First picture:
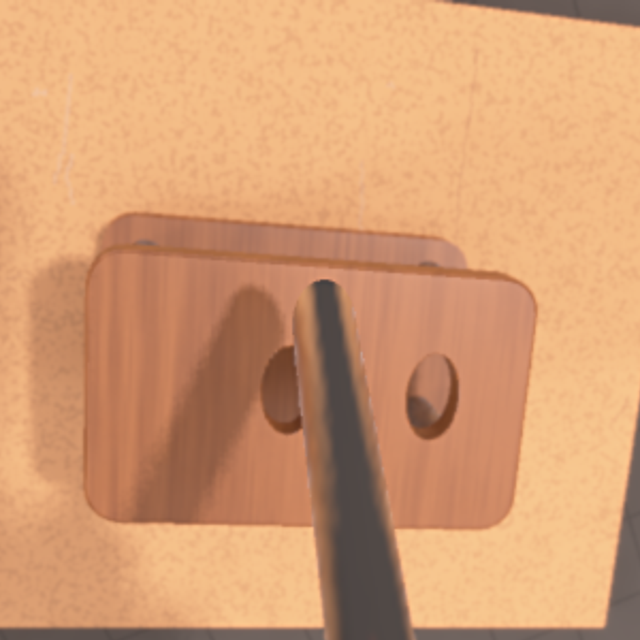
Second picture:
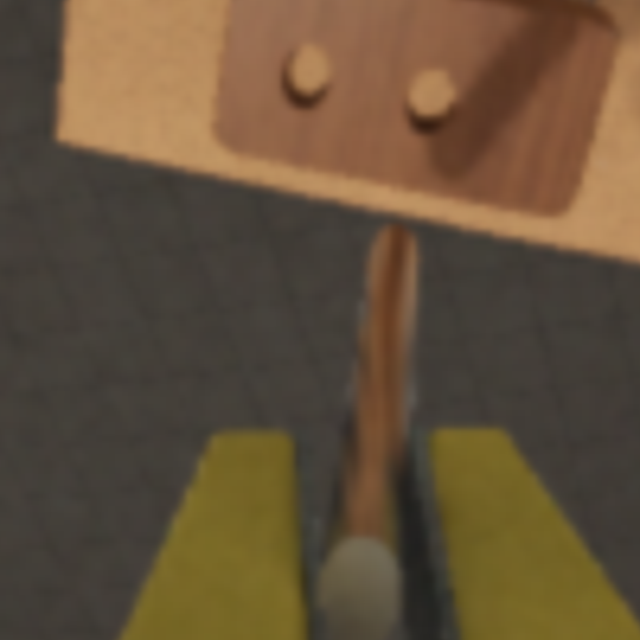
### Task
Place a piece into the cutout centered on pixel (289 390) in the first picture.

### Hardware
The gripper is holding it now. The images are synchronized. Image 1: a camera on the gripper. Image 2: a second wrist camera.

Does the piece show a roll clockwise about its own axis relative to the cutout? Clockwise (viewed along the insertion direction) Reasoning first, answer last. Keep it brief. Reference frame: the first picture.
Across its tip, its midline runs from [292, 327] to [355, 325]
Matched to the cutout, that would run from [292, 324] to [355, 328]
So it's rolled about 6° counterclockwise
So: no
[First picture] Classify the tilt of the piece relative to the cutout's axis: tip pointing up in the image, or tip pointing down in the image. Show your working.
Tip at [324, 326]
30 mm back along its center line: [355, 544]
If it were straight, that would be at [377, 409]
The difference has a component of 142.2 px down in the image
At about 13.52 px/mm, that's 142.2 / 13.52 = 10.5 mm
Its rear end leans asin(10.5 / 30) = 20° that way, so its tip points up in the image
So: up
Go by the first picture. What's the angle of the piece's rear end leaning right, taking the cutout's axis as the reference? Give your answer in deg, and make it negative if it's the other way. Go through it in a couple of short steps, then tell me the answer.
Tip at [324, 326]
30 mm back along its center line: [355, 544]
If it were straight, that would be at [377, 409]
The difference has a component of 21.2 px left
At about 14.14 px/mm, that's 21.2 / 14.14 = 1.5 mm
Its rear end leans asin(1.5 / 30) = 3° that way, so its tip points right
So: -3
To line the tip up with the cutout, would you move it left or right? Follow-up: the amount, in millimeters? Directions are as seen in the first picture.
left, 1.7 mm
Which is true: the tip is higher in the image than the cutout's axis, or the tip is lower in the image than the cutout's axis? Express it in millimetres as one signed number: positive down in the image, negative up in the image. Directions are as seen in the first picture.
-10.9
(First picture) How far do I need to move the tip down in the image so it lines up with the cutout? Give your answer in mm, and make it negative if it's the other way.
10.9
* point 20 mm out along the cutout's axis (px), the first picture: [309, 441]
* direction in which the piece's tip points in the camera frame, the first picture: [-0.16, -0.63, 0.76]
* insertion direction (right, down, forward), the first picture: [-0.22, -0.32, 0.92]
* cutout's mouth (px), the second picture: [429, 103]
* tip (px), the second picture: [393, 262]
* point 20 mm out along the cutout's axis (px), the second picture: [415, 189]
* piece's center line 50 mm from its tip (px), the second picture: [378, 413]
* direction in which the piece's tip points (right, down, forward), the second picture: [0.15, -0.11, 0.98]
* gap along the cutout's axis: 20.0 mm
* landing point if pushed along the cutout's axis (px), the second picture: [409, 173]
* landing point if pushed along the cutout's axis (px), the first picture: [301, 290]
